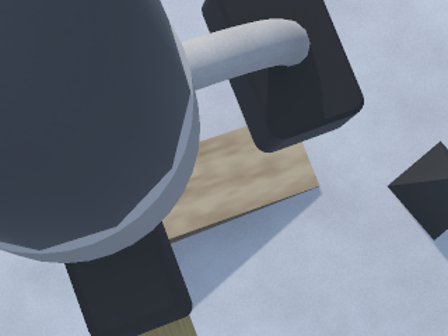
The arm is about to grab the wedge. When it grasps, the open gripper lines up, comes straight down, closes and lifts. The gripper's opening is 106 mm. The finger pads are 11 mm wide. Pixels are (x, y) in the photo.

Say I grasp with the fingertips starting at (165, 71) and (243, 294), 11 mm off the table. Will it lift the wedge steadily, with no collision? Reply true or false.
true
